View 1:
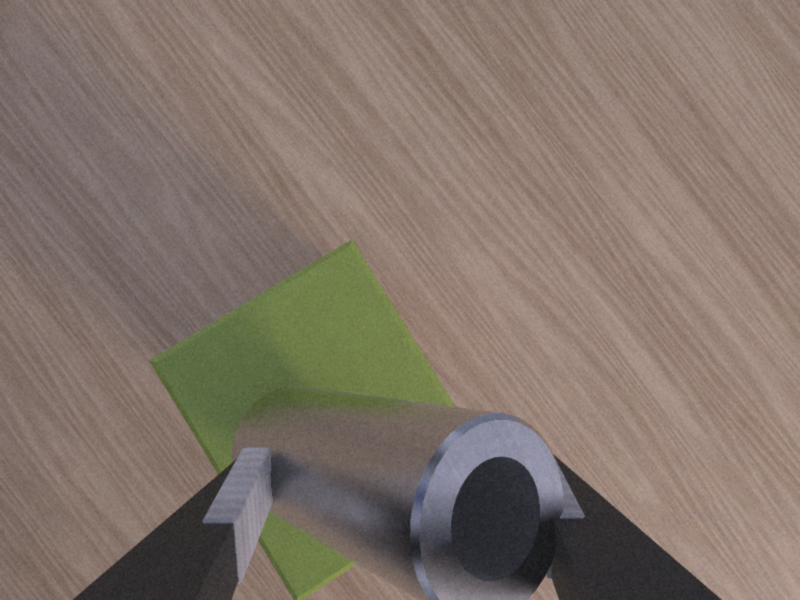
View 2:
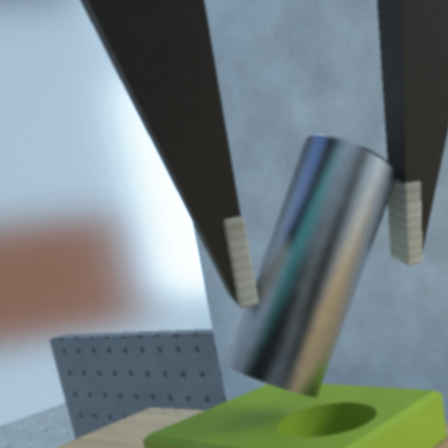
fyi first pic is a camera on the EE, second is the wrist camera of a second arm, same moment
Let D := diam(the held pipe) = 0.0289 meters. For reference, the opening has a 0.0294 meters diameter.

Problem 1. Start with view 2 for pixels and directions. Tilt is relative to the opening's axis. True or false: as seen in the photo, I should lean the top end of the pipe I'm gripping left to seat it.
True
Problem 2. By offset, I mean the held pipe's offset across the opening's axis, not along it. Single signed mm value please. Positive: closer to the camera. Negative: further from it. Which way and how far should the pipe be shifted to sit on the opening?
5.5
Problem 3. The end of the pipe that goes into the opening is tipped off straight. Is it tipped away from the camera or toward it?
toward
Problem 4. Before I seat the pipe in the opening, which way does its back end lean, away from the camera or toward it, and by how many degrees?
Away from the camera, by 9 degrees.
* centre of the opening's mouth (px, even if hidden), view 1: (346, 474)
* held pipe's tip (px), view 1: (292, 448)
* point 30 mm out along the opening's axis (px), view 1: (343, 507)
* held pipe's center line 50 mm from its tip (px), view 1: (418, 491)
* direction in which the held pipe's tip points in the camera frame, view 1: [-0.56, 0.06, 0.82]
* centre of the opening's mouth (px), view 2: (327, 418)
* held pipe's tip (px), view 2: (271, 380)
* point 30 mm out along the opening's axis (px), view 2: (311, 317)
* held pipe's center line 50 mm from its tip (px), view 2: (329, 219)
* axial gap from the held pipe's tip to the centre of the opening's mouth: 12.8 mm
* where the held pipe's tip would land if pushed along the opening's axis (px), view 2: (278, 421)
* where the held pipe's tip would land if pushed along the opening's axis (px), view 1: (297, 439)
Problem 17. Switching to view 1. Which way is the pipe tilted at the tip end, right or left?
Left
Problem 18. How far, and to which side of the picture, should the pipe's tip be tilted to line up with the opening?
30° to the right
